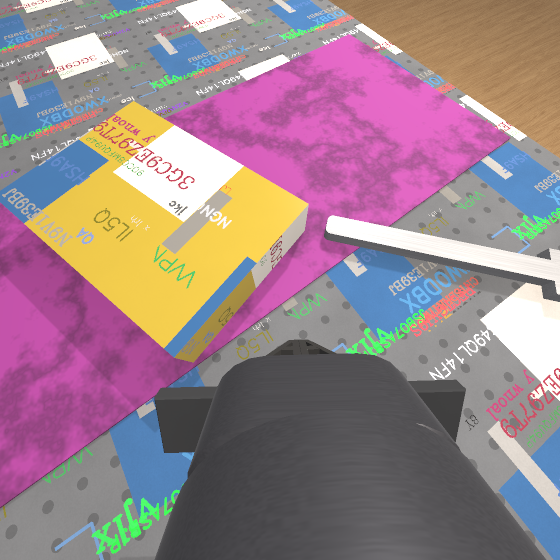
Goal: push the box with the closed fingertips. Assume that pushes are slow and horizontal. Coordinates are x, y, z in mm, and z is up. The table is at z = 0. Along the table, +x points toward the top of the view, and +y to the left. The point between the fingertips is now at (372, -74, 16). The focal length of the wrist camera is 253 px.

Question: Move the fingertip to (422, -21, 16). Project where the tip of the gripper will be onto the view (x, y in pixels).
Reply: (210, 264)

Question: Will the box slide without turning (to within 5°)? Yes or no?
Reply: Yes
